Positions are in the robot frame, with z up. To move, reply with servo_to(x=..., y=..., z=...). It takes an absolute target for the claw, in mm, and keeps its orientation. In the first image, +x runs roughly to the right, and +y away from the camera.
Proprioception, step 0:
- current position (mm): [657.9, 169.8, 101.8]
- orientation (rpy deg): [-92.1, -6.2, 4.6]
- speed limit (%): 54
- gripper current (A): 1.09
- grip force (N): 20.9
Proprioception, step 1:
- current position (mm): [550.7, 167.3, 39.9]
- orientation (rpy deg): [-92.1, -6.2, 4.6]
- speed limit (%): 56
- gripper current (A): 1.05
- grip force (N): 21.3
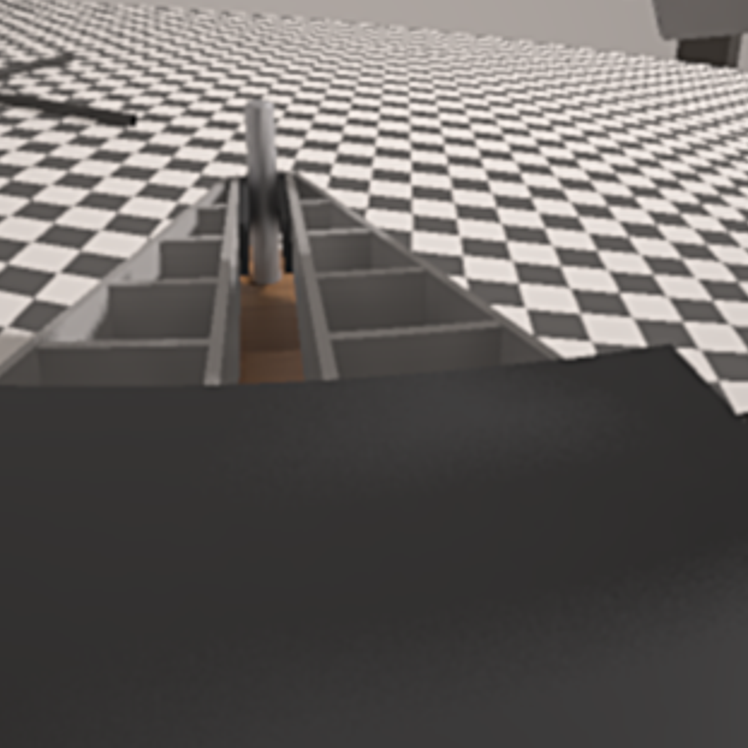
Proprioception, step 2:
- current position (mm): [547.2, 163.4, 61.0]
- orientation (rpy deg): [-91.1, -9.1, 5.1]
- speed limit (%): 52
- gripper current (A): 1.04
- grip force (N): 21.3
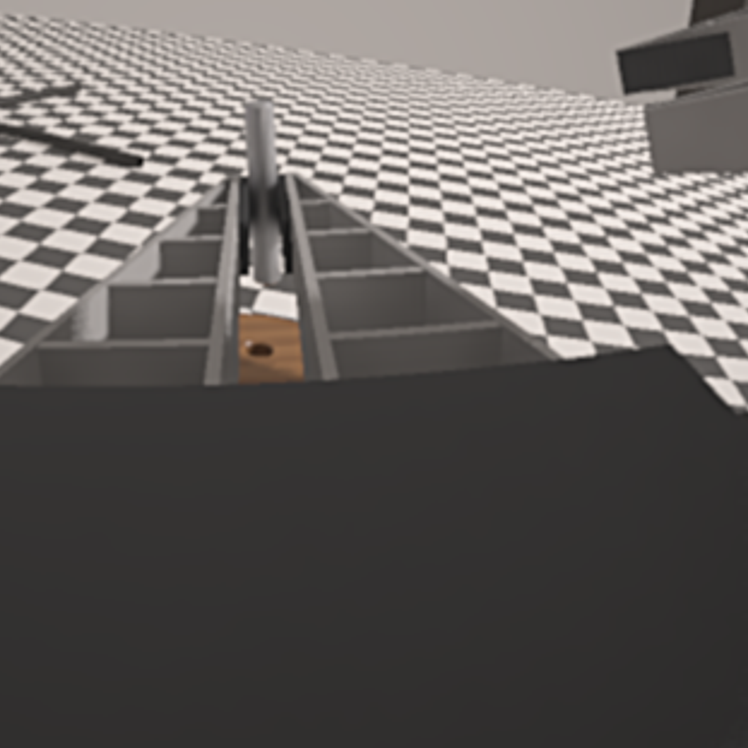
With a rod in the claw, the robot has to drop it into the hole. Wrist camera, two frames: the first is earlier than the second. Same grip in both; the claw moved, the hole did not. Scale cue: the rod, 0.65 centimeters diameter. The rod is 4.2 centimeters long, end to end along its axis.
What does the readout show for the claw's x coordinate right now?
547.2 mm
